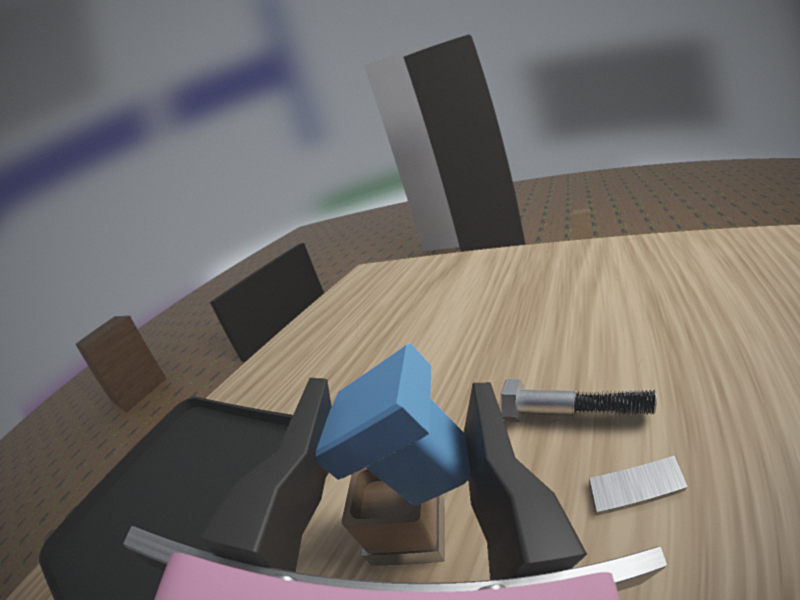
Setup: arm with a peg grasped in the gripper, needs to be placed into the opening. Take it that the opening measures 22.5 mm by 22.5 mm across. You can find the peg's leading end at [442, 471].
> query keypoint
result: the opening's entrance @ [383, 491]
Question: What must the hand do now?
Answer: Tilt the peg's tail end 20° right and 15° closer to the camera, pivoting on its bottom. Move the peg 20 mm left and 13 mm farther from the camera. Then slide it straight in.
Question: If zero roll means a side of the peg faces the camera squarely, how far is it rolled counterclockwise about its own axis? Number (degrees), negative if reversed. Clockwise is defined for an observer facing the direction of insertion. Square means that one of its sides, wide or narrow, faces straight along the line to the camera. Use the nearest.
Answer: -33
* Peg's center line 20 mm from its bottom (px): [399, 432]
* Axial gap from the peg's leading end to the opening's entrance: 13 mm
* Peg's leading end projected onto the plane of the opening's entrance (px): [450, 493]
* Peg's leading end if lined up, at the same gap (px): [370, 470]
